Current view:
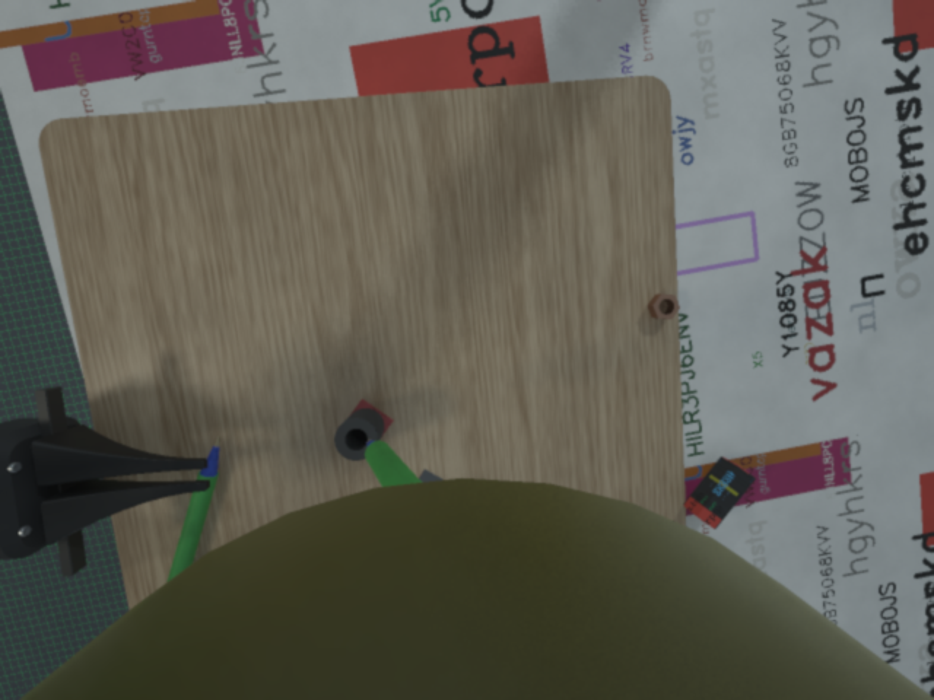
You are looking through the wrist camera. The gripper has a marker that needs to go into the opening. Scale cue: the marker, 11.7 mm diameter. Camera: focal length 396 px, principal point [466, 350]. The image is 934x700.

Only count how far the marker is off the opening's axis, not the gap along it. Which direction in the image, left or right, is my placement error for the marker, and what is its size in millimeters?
Right, 10.3 mm
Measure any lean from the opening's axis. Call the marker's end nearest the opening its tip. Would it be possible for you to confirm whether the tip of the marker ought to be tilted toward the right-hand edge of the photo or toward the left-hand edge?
It ought to be tilted toward the right-hand edge.
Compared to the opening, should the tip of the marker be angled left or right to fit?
Right.
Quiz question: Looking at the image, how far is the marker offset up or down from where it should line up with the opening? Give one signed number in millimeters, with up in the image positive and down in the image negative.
+5.0 mm
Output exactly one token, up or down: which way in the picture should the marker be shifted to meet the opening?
down
